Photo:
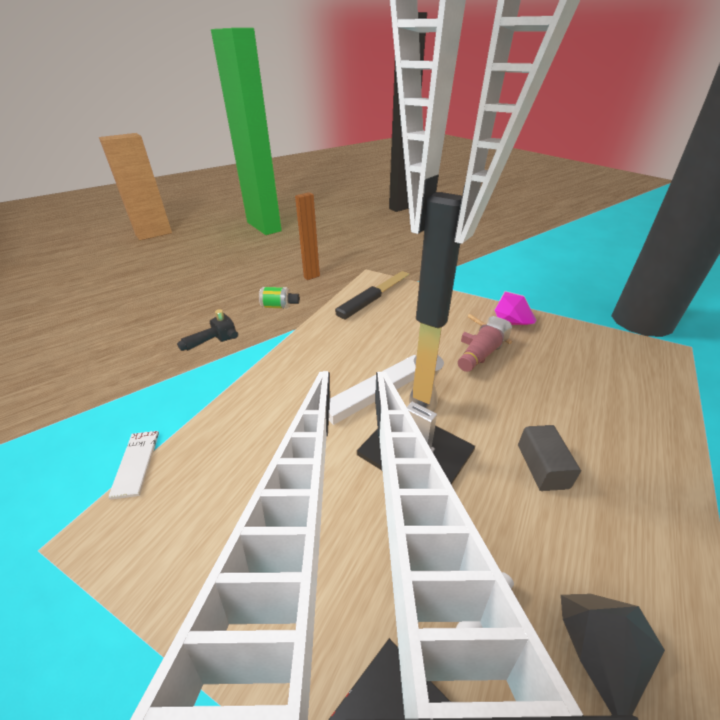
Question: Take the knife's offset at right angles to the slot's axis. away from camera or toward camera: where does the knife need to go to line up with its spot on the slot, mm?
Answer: away from camera, 3 mm
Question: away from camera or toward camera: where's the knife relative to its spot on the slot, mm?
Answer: toward camera, 3 mm
